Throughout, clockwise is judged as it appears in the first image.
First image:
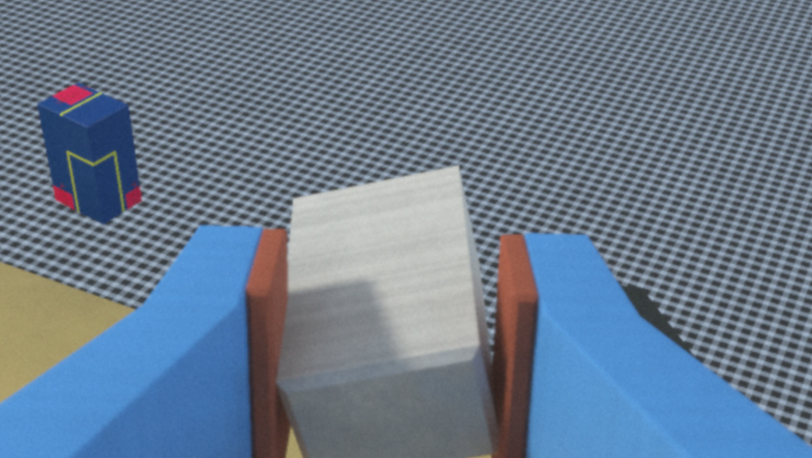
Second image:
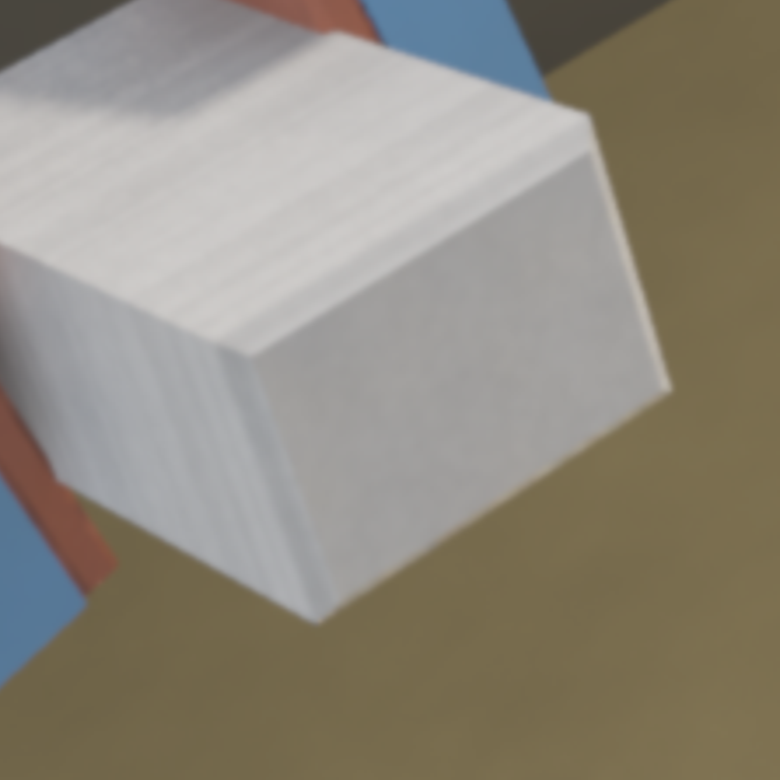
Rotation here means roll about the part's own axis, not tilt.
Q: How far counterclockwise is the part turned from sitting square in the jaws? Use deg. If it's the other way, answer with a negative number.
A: +14
